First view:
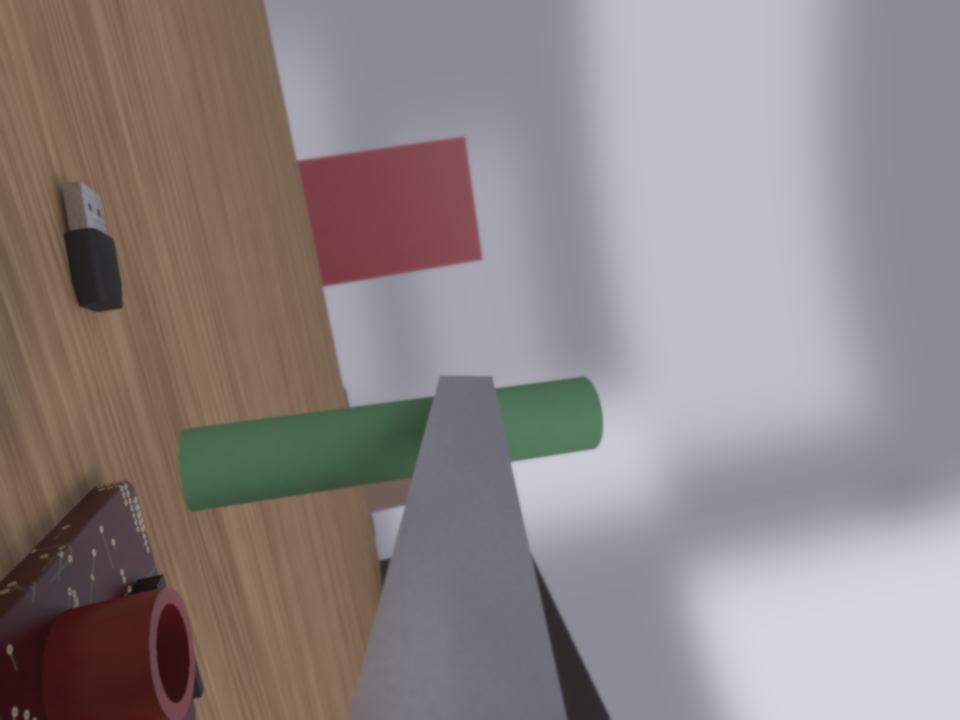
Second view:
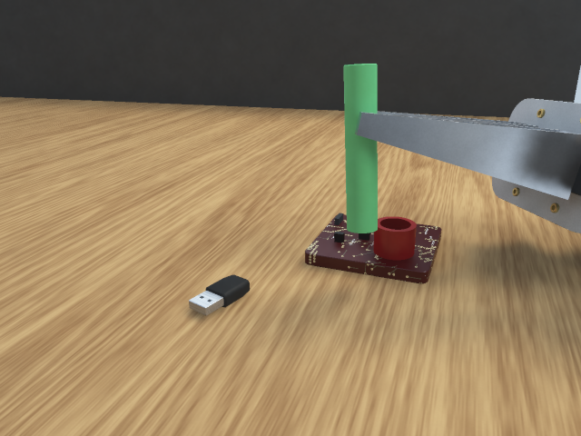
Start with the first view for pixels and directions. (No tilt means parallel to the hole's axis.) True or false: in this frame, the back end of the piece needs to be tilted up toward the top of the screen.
True
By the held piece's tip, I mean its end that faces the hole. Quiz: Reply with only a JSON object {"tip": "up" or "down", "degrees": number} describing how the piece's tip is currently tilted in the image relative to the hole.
{"tip": "up", "degrees": 3}
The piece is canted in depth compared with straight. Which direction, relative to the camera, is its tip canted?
Toward the camera
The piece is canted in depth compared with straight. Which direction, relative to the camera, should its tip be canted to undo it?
Away from the camera
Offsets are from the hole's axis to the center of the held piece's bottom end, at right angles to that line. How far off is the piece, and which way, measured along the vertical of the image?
32 mm toward the top
